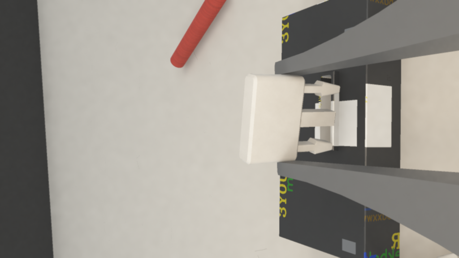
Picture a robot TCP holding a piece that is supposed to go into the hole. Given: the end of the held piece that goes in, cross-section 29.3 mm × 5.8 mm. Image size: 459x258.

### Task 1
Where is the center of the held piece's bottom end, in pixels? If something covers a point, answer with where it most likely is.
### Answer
(331, 117)

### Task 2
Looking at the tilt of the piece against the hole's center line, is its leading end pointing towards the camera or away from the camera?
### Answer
Towards

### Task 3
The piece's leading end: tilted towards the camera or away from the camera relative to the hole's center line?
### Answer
Towards

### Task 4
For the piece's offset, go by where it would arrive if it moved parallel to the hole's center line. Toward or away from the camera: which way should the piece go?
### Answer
Away from the camera

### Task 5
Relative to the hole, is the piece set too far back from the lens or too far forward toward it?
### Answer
Too far forward toward the lens, 5.2 mm.

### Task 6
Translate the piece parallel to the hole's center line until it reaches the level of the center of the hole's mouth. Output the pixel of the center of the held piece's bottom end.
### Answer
(333, 117)

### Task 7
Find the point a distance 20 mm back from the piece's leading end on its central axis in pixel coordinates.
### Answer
(289, 118)

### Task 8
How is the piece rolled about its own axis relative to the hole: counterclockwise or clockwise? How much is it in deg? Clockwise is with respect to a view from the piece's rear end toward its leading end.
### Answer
14° clockwise

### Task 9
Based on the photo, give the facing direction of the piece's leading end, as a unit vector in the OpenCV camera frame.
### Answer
[0.91, -0.03, 0.41]

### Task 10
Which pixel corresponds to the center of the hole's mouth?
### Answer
(325, 111)

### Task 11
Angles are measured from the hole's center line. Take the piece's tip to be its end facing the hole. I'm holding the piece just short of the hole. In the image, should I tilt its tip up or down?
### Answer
Down

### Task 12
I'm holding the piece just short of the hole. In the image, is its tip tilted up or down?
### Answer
Up

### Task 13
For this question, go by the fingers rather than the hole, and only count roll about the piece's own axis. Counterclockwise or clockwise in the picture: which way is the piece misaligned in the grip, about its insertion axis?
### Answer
clockwise

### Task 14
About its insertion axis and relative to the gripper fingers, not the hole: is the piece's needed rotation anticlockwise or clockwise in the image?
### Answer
anticlockwise

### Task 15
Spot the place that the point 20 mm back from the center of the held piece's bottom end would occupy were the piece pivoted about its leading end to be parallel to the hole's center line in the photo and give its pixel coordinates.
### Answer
(292, 115)

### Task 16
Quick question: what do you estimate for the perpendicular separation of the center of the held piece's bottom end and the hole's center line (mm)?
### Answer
5.7
